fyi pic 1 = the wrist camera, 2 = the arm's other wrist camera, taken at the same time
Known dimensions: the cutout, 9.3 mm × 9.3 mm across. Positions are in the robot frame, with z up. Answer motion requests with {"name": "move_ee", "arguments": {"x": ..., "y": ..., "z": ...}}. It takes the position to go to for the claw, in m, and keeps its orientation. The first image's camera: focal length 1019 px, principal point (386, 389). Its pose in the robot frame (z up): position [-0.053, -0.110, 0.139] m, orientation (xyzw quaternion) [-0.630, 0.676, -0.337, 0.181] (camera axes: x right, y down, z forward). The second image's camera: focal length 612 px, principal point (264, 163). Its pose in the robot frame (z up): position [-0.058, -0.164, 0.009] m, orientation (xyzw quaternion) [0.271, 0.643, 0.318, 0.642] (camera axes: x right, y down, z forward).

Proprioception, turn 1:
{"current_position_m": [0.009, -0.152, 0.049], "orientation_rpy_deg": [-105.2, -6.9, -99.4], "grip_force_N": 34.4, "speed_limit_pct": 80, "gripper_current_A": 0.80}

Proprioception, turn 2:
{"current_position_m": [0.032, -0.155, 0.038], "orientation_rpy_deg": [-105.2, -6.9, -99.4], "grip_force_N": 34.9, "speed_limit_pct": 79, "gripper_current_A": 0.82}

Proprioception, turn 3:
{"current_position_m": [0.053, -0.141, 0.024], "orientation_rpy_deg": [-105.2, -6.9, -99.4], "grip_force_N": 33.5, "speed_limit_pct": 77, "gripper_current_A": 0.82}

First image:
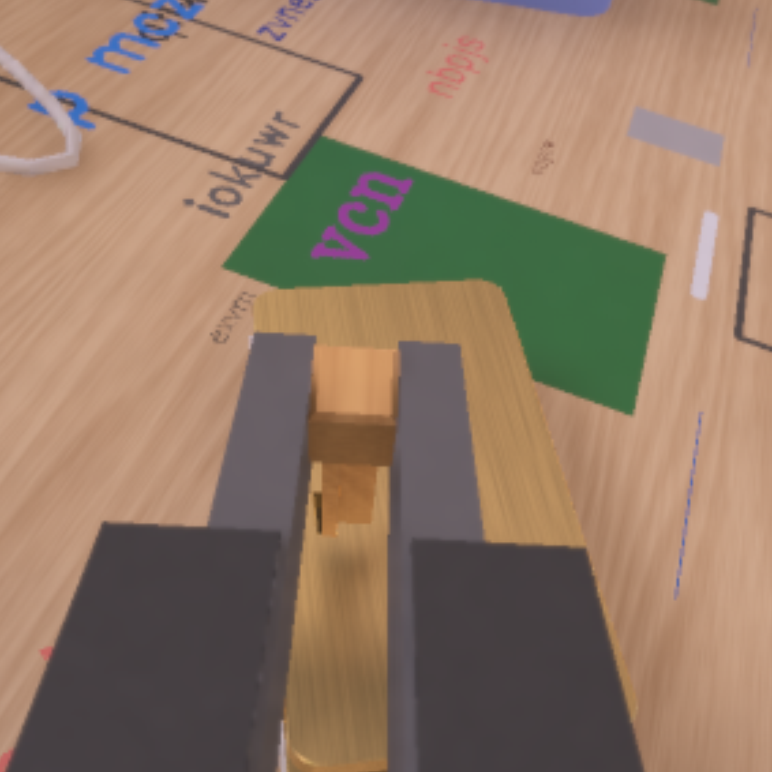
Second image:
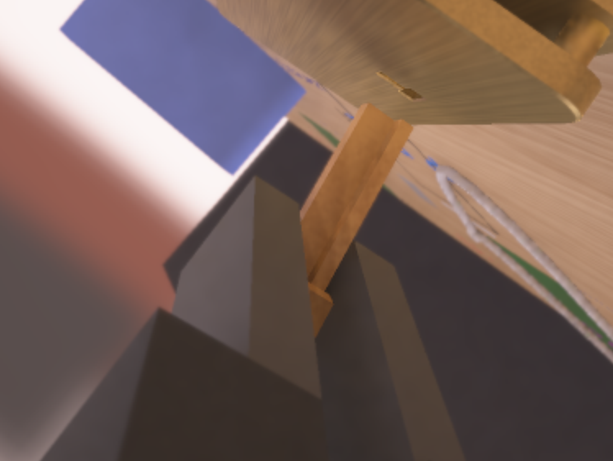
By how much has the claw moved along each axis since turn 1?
[0.044, 0.011, -0.025]
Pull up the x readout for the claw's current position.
0.053 m
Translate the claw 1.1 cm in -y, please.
{"name": "move_ee", "arguments": {"x": 0.053, "y": -0.152, "z": 0.024}}
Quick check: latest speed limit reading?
77%
